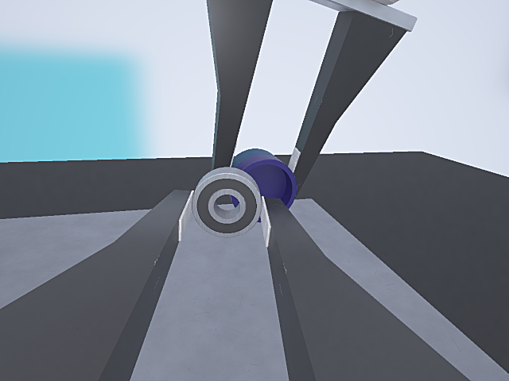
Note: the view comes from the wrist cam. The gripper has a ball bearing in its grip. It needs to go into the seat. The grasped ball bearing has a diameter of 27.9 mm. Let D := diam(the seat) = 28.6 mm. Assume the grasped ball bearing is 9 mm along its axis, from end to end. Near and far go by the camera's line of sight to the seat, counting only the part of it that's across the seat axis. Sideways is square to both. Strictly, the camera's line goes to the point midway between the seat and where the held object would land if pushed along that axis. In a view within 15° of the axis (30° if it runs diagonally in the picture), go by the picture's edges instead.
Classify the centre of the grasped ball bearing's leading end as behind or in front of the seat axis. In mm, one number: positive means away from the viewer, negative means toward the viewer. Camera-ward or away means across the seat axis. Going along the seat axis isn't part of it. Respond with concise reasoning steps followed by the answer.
Leading end at [227, 198], seat at [265, 192]
Gap along the axis ≈ 15.5 mm
Pushed straight in, it lands at [222, 186]
Its miss has a component of 27.0 px toward the viewer
Scale that way ≈ 1.89 px/mm
Offset = 27.0 / 1.89 = 14.3 mm
Answer: -14.3
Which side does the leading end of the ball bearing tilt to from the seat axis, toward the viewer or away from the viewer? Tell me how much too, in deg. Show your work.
Leading end at [227, 198]
10 mm back along its center line: [226, 207]
If it were straight, that would be at [231, 208]
The difference has a component of 2.6 px toward the viewer
At about 2.29 px/mm, that's 2.6 / 2.29 = 1.1 mm
Its back end leans asin(1.1 / 10) = 6° that way, so its leading end points away from the viewer
Answer: away, 6°
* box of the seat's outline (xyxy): [236, 164, 292, 218]
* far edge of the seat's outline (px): [277, 213]
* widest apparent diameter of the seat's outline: 58 px
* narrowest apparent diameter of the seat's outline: 51 px
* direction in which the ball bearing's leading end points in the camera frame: [-0.05, -0.33, 0.94]
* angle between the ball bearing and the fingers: 0°
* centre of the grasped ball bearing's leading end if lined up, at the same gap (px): [274, 204]
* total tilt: 11°
